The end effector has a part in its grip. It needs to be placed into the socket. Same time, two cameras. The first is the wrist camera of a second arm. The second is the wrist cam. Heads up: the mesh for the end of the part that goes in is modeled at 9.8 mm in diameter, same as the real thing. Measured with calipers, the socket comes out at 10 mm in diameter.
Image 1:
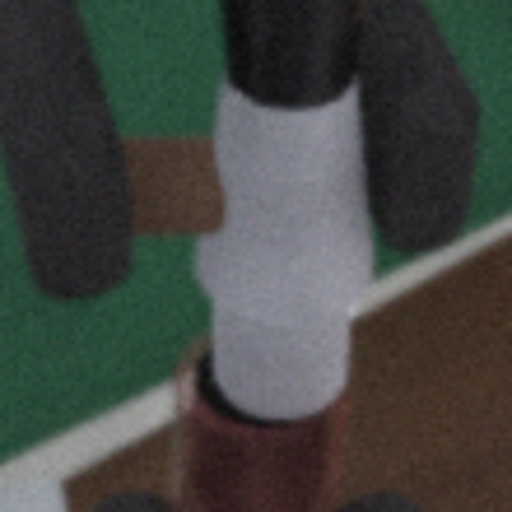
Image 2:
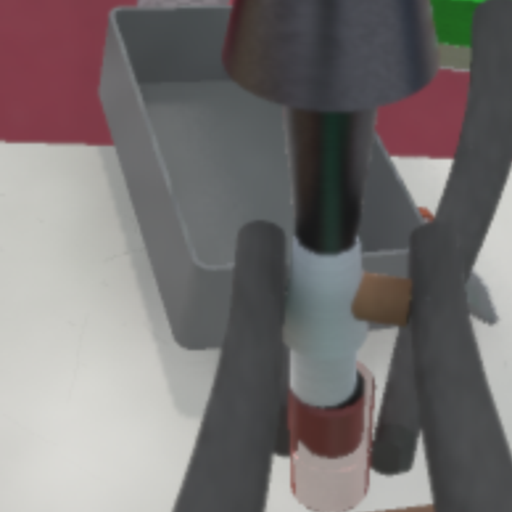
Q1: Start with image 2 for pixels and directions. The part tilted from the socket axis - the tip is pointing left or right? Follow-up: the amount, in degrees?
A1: 1° left
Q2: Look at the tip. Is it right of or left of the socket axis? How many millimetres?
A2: 1.4 mm left
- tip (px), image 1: [280, 374]
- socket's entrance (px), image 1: [261, 379]
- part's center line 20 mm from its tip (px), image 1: [287, 163]
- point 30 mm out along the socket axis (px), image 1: [271, 42]
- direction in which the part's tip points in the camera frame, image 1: [0.04, 0.69, 0.72]
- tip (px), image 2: [322, 383]
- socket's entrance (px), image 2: [332, 385]
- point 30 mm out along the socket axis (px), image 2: [335, 226]
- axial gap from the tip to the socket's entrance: 0.3 mm
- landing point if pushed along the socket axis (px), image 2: [322, 385]
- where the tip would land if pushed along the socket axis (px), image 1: [280, 376]
